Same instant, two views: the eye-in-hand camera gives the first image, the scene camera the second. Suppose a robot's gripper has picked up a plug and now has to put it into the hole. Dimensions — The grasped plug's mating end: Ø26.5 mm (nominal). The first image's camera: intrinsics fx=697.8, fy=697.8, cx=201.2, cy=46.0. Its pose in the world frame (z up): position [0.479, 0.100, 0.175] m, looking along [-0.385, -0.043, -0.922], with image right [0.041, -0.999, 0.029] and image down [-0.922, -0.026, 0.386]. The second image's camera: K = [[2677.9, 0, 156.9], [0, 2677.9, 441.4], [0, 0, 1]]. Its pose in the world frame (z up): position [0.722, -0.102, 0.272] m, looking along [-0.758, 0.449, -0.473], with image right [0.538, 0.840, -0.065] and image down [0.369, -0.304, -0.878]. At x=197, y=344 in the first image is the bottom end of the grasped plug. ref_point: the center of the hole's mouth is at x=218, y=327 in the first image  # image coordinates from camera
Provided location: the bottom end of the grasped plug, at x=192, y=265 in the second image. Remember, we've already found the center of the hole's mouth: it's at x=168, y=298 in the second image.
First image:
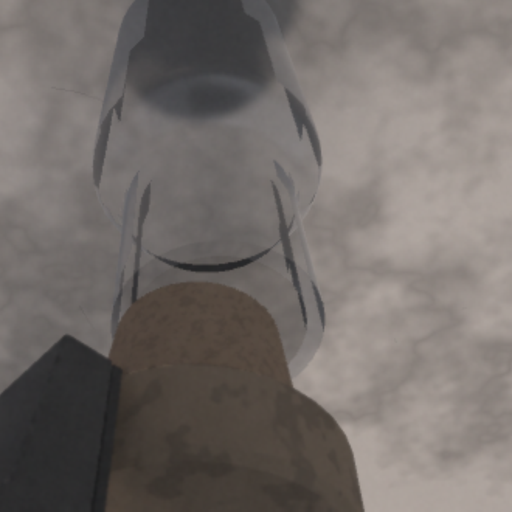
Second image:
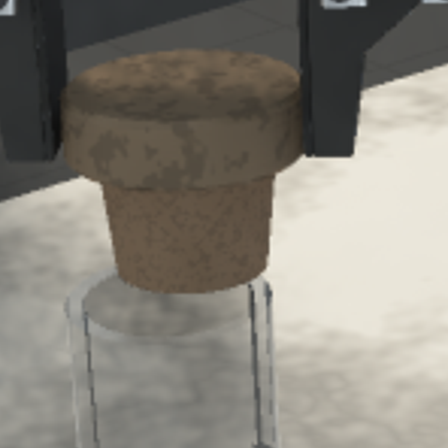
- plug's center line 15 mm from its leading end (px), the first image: x=195, y=444
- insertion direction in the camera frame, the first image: [-0.03, -0.39, 0.92]
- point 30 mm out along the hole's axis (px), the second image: x=155, y=117
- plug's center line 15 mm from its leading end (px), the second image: x=187, y=173
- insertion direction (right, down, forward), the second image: [0.06, 0.88, 0.47]
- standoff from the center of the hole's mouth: 5.5 mm
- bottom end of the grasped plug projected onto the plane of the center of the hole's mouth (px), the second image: x=194, y=297
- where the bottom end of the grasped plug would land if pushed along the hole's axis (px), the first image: x=196, y=315

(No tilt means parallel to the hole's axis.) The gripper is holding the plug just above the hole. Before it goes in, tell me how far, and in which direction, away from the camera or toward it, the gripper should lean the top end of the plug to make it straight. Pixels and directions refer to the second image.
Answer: 3.2 degrees, toward the camera

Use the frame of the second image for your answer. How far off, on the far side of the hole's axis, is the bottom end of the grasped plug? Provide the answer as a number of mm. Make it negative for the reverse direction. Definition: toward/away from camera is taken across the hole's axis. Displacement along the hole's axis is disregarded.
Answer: -0.2

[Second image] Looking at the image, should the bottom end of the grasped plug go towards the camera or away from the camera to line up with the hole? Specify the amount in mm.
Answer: 0.2 mm away

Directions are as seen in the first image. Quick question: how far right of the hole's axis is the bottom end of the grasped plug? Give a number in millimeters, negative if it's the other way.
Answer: -3.1
